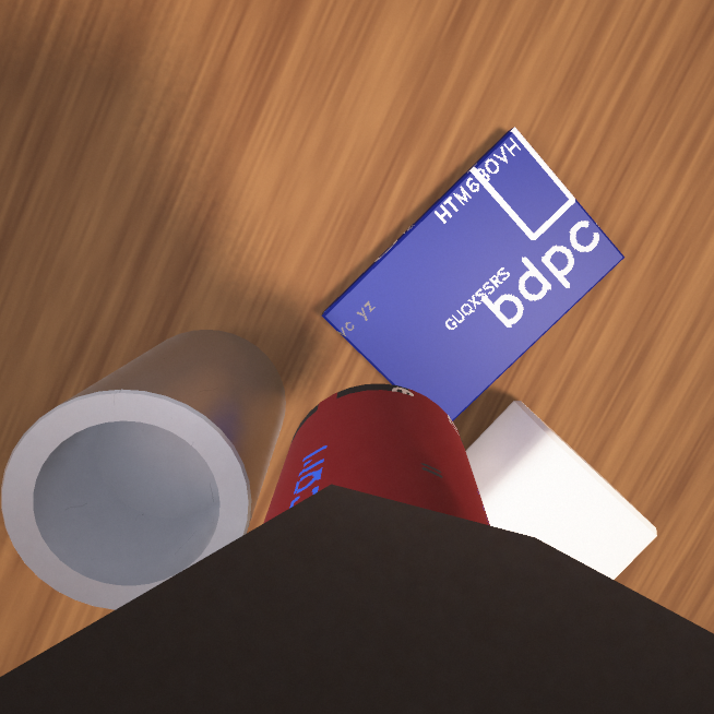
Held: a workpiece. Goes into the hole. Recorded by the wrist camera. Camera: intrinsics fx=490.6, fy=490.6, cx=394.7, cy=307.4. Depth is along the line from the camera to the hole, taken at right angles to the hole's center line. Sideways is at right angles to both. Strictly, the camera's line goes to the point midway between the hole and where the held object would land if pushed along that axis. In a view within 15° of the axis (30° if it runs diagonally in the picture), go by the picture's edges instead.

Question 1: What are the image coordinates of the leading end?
(377, 465)
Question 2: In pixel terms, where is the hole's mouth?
(128, 505)
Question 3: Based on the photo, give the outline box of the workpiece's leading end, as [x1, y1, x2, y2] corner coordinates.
[288, 382, 464, 540]
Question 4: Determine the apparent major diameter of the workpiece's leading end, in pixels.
176 px
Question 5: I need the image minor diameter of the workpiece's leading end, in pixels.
157 px
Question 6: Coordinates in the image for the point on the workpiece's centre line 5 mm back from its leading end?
(377, 484)
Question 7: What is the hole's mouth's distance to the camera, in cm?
8.8 cm
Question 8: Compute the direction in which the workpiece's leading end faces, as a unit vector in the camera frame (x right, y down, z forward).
[-0.03, -0.23, 0.97]
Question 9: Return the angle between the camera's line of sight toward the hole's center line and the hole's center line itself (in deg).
36 degrees
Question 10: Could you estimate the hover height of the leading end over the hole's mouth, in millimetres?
3 mm
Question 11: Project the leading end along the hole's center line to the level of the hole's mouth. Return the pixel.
(375, 454)
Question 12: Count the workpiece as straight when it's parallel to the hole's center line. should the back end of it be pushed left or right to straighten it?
right
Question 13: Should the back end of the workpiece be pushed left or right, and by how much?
Right, 2°
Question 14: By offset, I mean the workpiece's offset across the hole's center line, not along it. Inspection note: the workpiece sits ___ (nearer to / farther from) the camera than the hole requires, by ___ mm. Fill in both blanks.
Nearer to, 19 mm
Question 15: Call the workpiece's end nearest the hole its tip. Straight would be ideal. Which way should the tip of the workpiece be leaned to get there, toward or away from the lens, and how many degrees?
Away from the lens, 5°
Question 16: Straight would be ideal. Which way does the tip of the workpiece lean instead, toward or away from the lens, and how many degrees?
Toward the lens, 5°
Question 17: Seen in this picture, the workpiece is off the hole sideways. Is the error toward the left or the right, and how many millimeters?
Toward the right, 32 mm
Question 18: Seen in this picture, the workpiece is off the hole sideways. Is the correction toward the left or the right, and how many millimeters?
Toward the left, 32 mm
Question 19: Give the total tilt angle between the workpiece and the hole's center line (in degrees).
6 degrees
